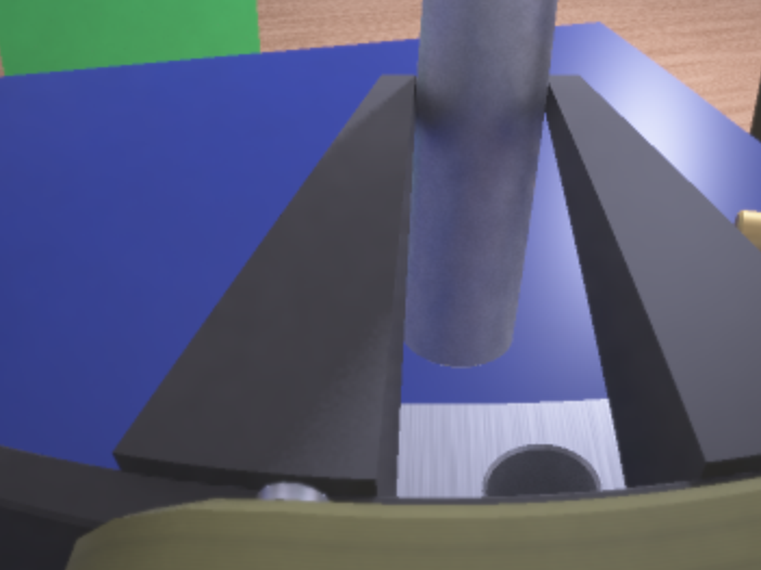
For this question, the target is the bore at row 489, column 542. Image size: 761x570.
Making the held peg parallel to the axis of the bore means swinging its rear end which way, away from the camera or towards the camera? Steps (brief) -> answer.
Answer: If it were straight, the held peg would be seen about 45° from end-on
It's seen about 53° from end-on
Its rear end leans 53 - 45 = 8° away from the camera, so its tip points towards the camera
Answer: Towards
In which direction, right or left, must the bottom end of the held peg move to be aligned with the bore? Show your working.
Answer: Tip at (455, 336), bore at (542, 489)
Gap along the axis ≈ 45.9 mm
Pushed straight in, it lands at (451, 458)
Its miss has a component of 93.7 px left
Scale that way ≈ 3.98 px/mm
Offset = 93.7 / 3.98 = 23.5 mm
Answer: Right
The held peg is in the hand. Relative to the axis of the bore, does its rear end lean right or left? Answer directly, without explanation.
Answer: Right
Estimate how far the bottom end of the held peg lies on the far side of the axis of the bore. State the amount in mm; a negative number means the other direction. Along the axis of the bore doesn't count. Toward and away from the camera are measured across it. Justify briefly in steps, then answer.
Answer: Tip at (455, 336), bore at (542, 489)
Gap along the axis ≈ 45.9 mm
Pushed straight in, it lands at (451, 458)
Its miss has a component of 22.6 px away from the camera
Scale that way ≈ 3.09 px/mm
Offset = 22.6 / 3.09 = 7.3 mm
Answer: 7.3
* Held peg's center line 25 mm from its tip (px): (466, 238)
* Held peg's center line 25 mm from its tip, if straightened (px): (458, 247)
